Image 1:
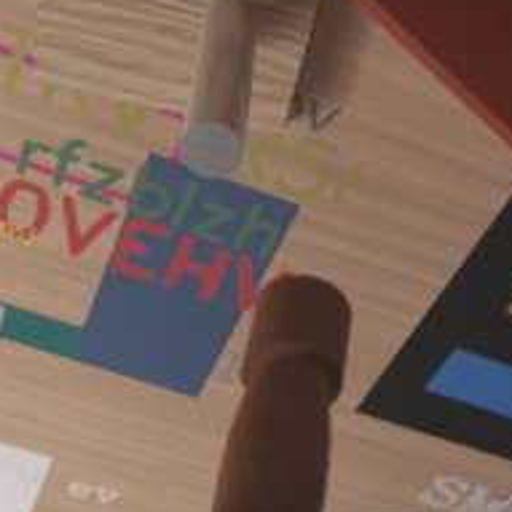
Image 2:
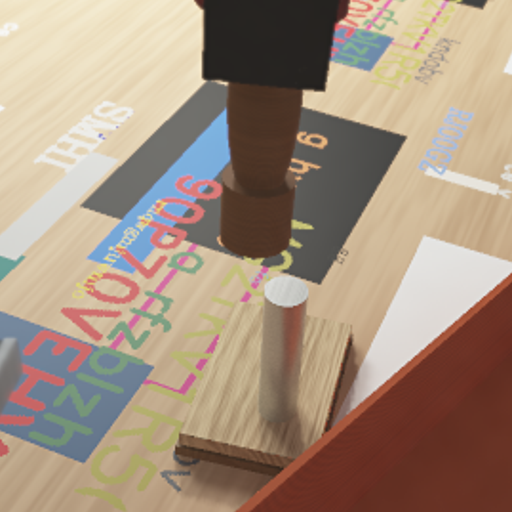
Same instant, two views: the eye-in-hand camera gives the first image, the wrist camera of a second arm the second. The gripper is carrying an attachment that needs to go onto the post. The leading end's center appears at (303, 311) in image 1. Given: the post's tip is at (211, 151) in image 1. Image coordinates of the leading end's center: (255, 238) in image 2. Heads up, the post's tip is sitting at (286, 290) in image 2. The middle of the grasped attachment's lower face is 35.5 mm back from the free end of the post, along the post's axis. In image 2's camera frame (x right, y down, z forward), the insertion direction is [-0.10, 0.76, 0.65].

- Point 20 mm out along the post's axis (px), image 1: (202, 213)
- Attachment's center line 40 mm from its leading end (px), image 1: (271, 482)
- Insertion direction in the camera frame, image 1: [0.08, -0.74, 0.67]
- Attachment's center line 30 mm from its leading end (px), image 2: (262, 130)
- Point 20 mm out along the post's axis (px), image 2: (290, 238)
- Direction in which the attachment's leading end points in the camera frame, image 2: [-0.11, 0.81, 0.57]
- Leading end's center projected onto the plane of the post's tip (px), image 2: (250, 338)
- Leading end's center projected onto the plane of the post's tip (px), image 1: (308, 192)
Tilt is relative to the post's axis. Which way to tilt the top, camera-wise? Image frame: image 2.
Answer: Toward the camera.
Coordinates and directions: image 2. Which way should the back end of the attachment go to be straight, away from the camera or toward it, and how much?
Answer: Toward the camera, 5 degrees.
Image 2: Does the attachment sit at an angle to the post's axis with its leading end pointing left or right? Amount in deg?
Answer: Left, 1°
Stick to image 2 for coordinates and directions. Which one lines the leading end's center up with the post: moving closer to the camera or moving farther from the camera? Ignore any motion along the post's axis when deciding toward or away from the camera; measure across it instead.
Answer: Farther
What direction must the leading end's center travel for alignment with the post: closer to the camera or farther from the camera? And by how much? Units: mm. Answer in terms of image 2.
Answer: Farther, 19.6 mm
